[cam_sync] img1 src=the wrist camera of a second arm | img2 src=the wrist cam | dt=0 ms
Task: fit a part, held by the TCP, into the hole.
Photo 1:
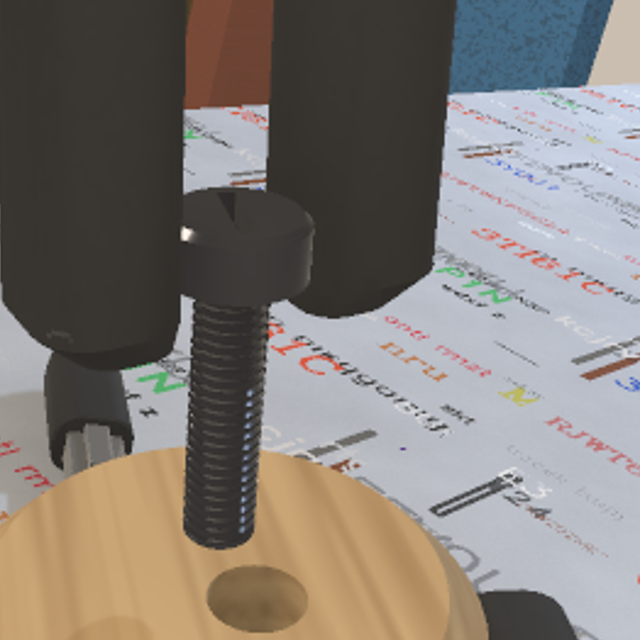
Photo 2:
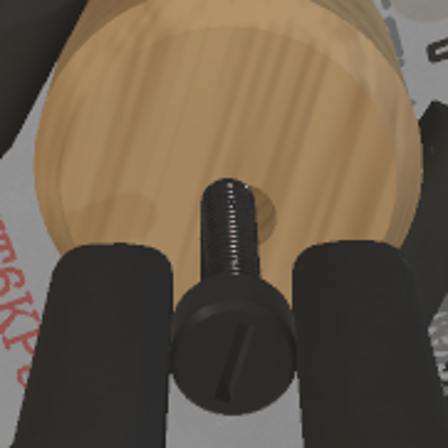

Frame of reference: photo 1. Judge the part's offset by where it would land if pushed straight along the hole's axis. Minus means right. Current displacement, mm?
2 mm

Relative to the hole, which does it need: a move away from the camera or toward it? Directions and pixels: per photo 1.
toward

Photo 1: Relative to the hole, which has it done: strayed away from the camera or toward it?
away
